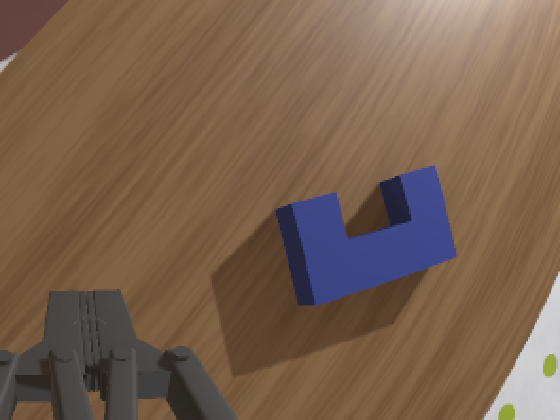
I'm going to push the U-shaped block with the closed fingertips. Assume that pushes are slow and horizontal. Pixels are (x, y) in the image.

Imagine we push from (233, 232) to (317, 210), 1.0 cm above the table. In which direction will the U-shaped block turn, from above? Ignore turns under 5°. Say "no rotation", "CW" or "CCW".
CW
